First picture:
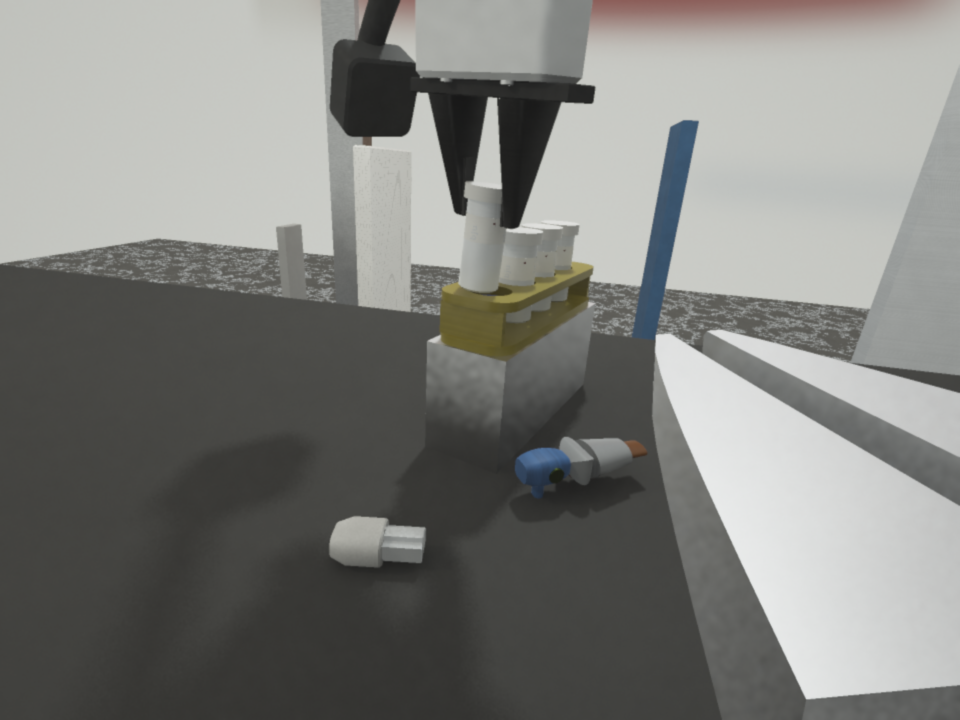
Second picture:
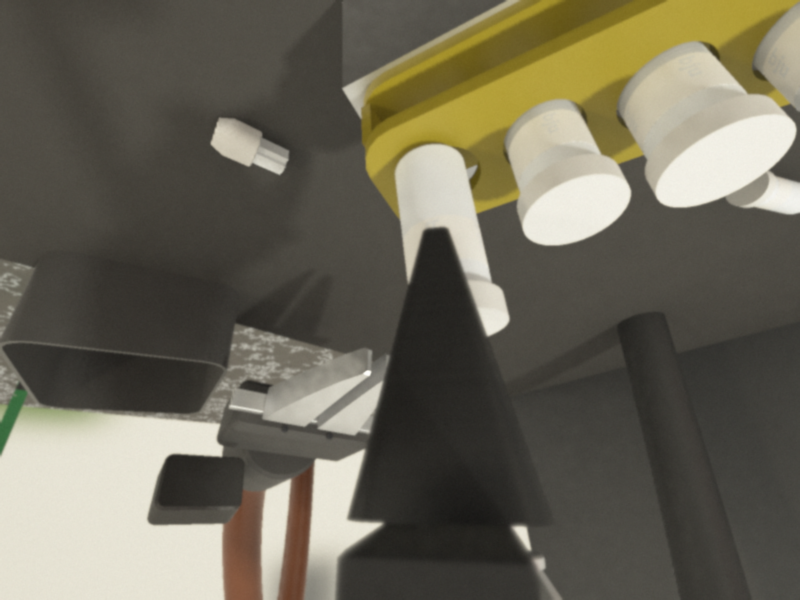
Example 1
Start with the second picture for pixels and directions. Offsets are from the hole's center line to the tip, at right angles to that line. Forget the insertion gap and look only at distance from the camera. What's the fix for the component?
Move it away from the camera.

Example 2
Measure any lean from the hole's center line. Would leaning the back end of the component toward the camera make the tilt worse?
No

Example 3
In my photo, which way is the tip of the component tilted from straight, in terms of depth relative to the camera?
Toward the camera

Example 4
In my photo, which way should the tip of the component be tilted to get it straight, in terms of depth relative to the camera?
Away from the camera

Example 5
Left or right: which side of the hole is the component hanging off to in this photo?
left

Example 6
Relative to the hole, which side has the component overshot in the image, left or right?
Left
